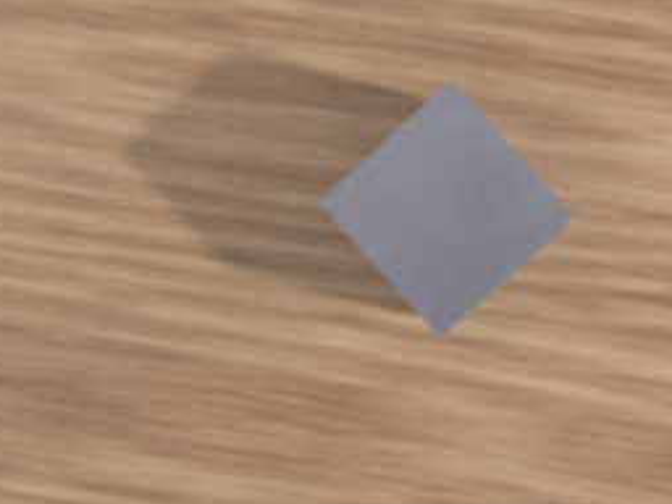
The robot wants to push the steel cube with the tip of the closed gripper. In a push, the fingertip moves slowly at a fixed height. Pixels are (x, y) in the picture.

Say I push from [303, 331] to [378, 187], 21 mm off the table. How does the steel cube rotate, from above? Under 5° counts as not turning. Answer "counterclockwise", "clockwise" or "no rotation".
clockwise
